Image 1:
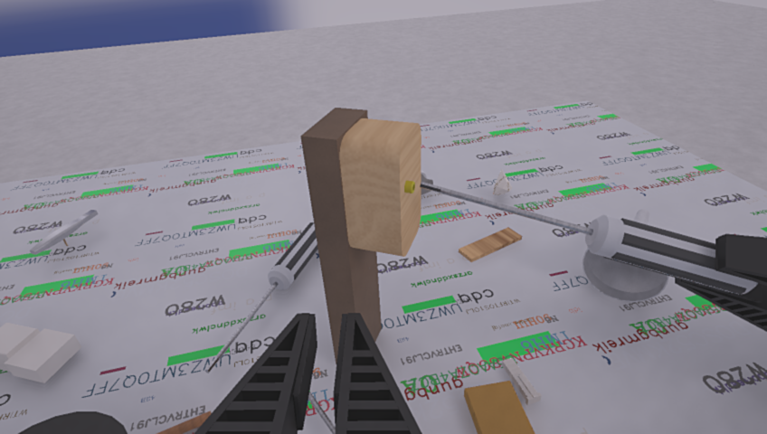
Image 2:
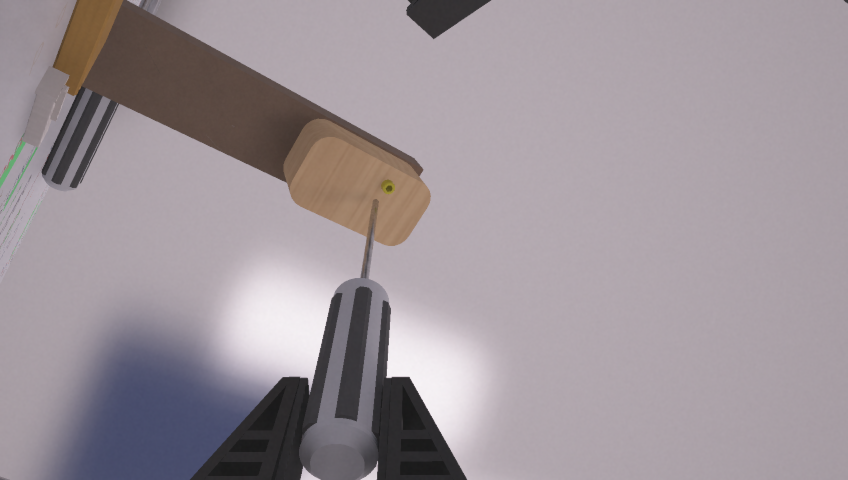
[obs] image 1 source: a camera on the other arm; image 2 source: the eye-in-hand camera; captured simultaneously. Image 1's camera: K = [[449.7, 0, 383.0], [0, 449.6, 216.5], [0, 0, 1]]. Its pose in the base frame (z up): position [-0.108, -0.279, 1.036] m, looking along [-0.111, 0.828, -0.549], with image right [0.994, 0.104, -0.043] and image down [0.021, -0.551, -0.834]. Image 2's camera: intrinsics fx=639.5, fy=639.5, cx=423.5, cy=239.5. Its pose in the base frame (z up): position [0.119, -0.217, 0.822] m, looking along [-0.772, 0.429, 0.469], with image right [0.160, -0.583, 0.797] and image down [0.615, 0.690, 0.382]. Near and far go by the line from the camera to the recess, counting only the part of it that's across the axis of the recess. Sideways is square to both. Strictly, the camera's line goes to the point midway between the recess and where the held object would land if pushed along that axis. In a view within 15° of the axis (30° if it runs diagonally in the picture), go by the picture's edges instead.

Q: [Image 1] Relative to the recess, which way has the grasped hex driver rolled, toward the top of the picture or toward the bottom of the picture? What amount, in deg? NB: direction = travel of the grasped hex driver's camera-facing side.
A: Can't tell exactly from this view: probably between 15° up and 20° down. A closer look or another angle would help.
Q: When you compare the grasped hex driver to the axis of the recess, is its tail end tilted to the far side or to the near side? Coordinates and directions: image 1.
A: far side
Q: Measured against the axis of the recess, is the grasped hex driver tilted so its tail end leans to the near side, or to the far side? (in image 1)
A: far side
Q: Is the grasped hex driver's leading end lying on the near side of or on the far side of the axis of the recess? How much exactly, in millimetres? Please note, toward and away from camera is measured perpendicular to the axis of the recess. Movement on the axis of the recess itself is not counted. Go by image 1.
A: far side, 8.2 mm
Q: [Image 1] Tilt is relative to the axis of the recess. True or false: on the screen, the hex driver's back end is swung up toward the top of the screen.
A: False
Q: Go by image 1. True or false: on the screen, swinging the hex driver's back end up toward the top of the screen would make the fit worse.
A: False
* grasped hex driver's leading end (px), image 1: [420, 184]
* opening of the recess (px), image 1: [413, 187]
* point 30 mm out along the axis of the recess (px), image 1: [480, 196]
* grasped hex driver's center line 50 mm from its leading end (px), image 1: [523, 213]
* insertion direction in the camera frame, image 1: [-0.94, -0.15, 0.30]
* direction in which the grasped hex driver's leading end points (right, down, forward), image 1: [-0.96, -0.27, 0.05]
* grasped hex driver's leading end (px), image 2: [375, 201]
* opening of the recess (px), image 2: [389, 188]
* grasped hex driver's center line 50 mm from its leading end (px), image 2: [368, 253]
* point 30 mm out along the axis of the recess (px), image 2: [407, 216]
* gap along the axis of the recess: 0.8 mm
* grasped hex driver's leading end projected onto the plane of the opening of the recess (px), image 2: [375, 201]
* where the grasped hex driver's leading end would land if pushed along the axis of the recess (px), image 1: [418, 184]
